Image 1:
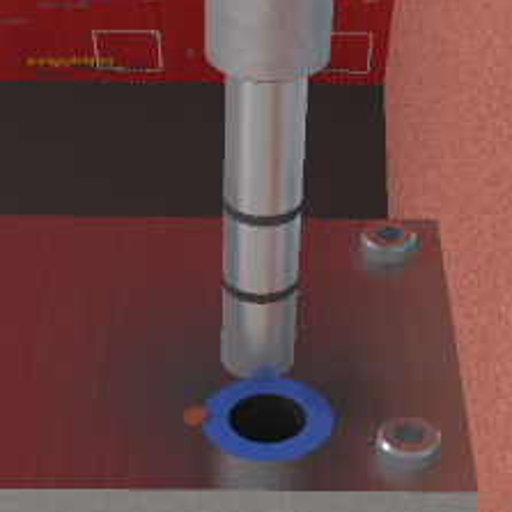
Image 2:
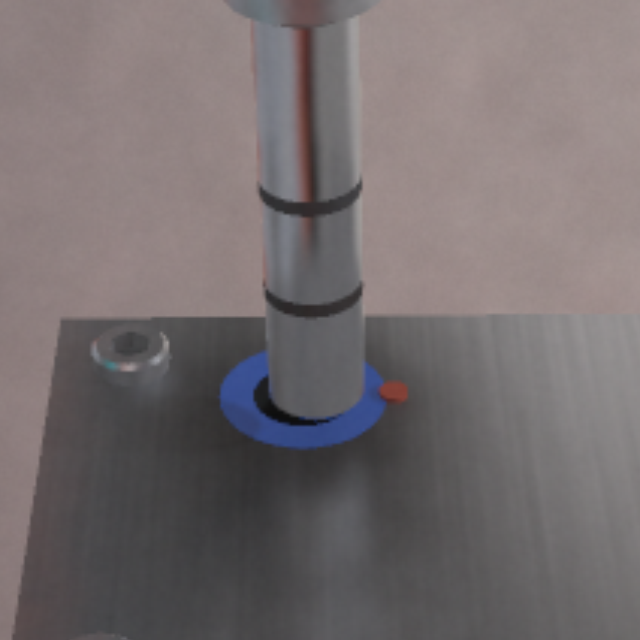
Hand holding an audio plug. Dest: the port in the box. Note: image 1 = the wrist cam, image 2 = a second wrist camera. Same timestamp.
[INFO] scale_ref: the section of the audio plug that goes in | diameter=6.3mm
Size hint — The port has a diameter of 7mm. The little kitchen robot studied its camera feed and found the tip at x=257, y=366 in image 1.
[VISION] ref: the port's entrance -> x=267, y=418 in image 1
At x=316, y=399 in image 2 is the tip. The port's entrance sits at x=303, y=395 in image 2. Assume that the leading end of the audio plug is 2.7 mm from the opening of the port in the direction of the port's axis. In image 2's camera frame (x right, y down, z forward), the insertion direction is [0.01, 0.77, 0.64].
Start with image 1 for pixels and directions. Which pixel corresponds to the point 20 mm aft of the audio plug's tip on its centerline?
x=263, y=168

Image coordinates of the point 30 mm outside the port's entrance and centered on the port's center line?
x=270, y=109

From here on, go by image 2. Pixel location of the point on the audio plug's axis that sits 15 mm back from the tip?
x=310, y=209

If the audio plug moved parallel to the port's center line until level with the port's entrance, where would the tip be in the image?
x=317, y=430

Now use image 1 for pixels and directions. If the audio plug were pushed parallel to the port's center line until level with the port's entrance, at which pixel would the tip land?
x=257, y=390

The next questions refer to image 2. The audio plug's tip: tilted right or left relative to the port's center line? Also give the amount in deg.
1.3 deg right

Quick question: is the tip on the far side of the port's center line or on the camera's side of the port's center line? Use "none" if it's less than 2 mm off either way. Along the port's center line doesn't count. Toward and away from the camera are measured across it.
Camera's side

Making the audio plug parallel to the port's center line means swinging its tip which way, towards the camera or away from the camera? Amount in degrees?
0.0 deg
